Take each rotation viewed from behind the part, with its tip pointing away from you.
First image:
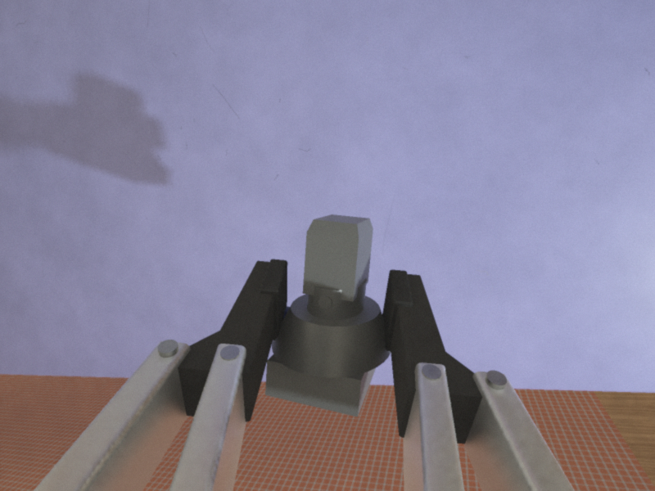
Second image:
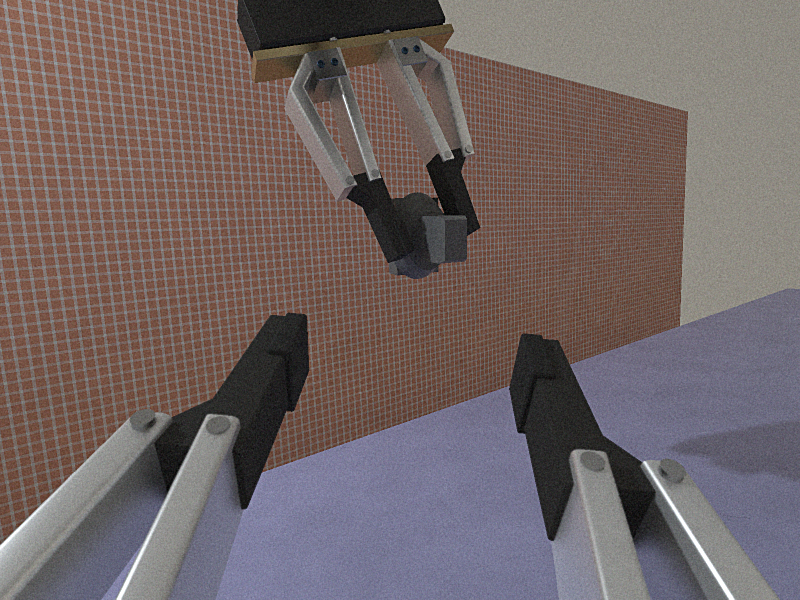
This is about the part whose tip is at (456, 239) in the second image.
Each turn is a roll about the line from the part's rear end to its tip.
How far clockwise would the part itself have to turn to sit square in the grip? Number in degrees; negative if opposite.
14
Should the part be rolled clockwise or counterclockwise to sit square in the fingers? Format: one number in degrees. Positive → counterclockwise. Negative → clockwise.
-14
